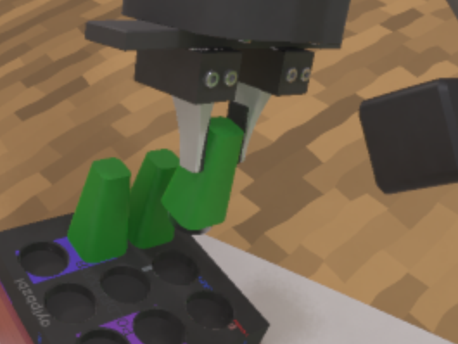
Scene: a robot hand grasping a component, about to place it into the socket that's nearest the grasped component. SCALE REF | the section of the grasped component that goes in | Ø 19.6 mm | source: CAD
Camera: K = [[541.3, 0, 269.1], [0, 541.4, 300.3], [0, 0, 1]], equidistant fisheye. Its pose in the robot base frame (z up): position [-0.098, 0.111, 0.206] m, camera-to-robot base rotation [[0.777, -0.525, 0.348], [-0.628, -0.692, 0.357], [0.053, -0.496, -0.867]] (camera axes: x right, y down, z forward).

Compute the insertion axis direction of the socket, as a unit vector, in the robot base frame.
[-0.38, 0.00, -0.92]

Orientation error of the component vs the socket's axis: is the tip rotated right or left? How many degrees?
0.0 degrees

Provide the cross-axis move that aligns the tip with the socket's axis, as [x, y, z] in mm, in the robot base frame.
[-1.4, -2.2, 0.6]

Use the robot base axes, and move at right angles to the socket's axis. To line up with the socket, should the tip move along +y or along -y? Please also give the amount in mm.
-y, 2.2 mm

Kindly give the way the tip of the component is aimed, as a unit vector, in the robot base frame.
[-0.38, 0.00, -0.92]
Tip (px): (189, 219)
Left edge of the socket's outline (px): (153, 259)
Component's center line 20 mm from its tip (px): (203, 181)
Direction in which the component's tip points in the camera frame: [-0.35, 0.66, 0.67]
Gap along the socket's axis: 24.8 mm
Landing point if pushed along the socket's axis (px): (175, 262)
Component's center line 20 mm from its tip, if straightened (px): (203, 181)
